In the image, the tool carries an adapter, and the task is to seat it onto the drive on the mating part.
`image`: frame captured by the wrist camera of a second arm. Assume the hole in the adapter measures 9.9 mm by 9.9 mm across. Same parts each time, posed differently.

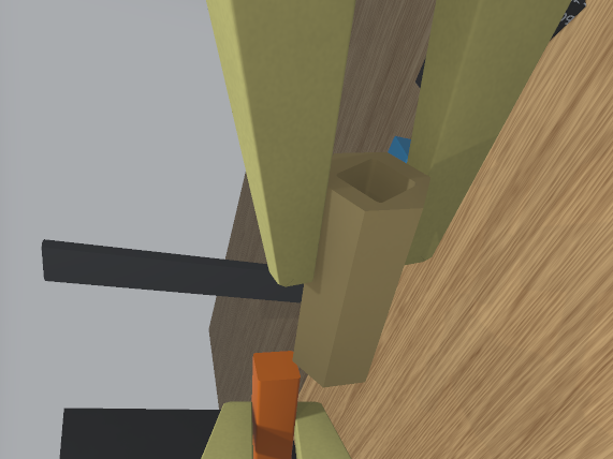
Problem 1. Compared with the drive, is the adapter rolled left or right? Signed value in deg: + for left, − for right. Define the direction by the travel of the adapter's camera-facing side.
-34
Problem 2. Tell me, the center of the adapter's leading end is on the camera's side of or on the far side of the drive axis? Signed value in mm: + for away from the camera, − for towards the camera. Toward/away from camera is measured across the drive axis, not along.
4
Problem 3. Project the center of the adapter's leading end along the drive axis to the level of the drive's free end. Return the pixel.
(332, 361)

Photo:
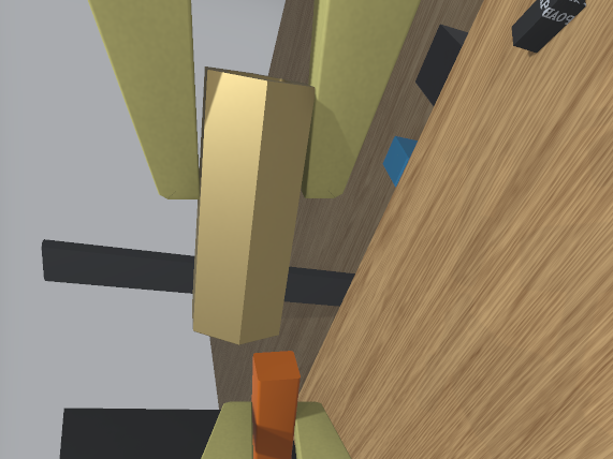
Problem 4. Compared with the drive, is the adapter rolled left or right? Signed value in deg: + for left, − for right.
1
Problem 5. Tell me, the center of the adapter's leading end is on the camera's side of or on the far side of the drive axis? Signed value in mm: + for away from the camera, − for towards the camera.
-2
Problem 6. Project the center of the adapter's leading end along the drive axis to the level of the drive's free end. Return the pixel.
(234, 370)

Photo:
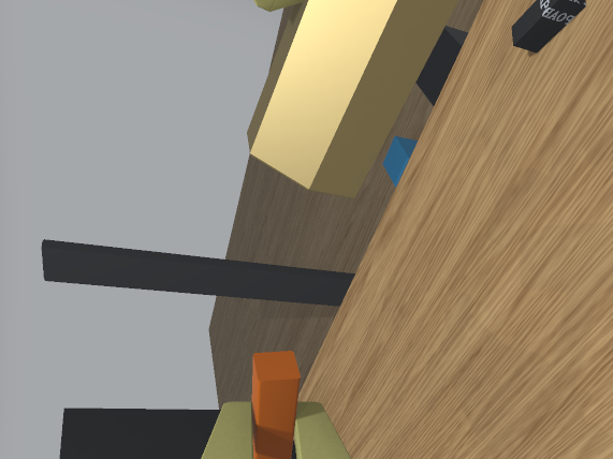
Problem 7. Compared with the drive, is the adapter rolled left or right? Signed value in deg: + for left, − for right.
5
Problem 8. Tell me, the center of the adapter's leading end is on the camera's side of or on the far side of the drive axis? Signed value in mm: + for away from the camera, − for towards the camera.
-8
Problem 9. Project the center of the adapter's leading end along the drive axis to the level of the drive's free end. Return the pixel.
(281, 392)

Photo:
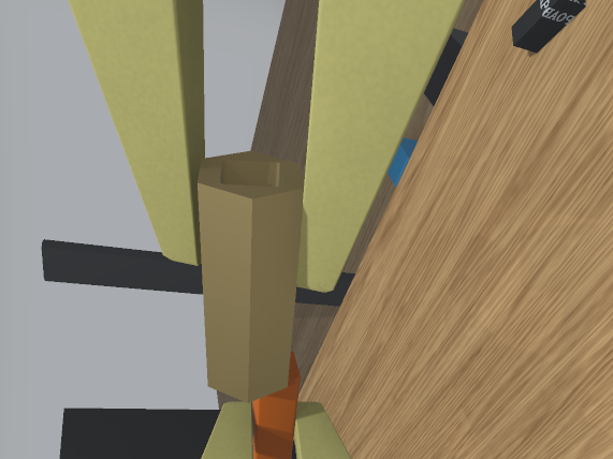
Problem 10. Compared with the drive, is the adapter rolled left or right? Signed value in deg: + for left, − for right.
7
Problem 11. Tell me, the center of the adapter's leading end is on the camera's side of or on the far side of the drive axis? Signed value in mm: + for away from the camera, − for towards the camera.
-3
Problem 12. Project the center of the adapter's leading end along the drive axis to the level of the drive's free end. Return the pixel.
(247, 372)

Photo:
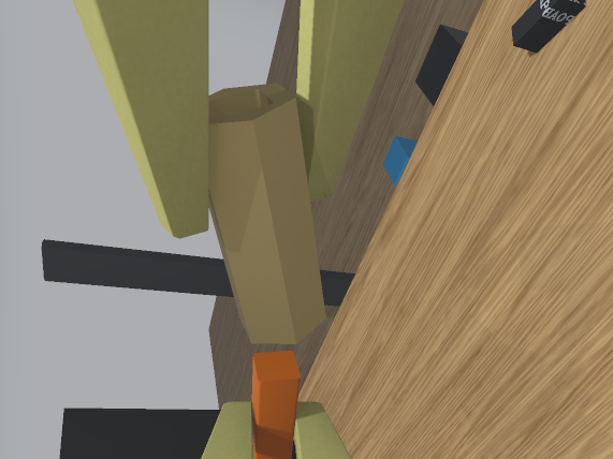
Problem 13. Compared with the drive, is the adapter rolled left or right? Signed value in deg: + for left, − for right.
-8
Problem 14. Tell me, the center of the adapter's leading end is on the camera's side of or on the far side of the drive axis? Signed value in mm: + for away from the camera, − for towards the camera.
4
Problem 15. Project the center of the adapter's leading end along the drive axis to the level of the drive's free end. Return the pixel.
(279, 353)

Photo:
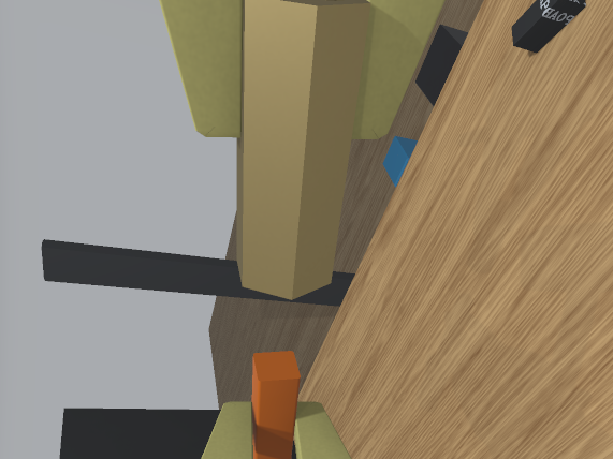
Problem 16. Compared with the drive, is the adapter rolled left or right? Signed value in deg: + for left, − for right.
0
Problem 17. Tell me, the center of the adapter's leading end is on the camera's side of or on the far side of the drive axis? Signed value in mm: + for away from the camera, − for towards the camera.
0
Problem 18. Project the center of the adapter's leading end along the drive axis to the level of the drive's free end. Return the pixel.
(276, 365)
